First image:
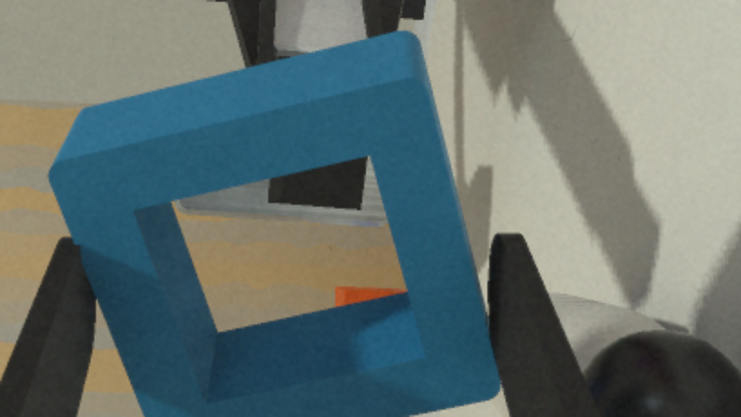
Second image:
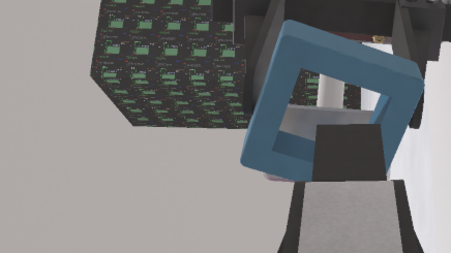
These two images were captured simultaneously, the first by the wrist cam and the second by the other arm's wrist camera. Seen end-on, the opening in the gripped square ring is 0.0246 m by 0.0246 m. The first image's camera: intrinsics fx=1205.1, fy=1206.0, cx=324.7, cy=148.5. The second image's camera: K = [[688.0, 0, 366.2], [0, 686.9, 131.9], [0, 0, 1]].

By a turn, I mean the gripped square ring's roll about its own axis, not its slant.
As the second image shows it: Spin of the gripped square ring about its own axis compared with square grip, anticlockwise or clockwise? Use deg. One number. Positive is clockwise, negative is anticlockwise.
15.2
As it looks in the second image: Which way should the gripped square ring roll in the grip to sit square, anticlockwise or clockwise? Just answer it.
anticlockwise
